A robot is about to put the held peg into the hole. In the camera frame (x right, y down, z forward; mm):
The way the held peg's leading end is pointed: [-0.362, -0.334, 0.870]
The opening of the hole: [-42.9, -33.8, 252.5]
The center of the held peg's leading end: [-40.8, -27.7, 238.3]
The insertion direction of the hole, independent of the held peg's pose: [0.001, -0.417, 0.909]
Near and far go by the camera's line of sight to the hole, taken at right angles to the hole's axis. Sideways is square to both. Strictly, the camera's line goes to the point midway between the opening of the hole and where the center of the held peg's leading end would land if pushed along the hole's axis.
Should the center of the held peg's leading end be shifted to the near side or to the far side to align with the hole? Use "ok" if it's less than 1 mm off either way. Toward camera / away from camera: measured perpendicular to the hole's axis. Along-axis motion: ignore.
Far side

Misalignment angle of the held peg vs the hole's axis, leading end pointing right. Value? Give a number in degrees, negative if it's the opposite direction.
-17

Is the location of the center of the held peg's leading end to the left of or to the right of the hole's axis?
Right

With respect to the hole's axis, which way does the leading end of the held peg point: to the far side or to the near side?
Far side
